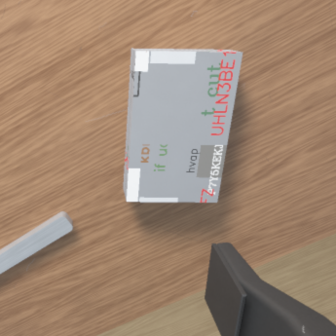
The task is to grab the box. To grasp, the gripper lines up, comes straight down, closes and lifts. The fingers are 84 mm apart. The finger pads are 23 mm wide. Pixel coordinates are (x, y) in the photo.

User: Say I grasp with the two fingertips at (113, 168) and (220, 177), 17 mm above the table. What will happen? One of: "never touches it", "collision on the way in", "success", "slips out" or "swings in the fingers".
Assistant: success
